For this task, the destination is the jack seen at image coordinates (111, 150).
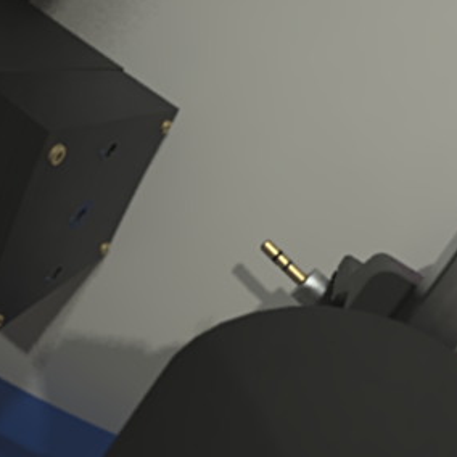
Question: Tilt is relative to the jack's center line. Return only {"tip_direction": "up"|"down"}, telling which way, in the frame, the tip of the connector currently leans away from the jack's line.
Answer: {"tip_direction": "up"}

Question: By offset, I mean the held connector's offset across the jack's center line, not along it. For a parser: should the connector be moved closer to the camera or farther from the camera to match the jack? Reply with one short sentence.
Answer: It should be moved closer to the camera.

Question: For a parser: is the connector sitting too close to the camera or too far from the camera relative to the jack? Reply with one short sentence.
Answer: It is too far from the camera.

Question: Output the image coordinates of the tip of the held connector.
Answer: [263, 243]

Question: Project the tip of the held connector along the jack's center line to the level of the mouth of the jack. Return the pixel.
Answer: [125, 149]

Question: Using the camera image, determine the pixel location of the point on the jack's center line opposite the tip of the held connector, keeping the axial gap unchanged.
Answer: [258, 250]

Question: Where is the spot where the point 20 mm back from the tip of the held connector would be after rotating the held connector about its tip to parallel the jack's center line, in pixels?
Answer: [330, 285]
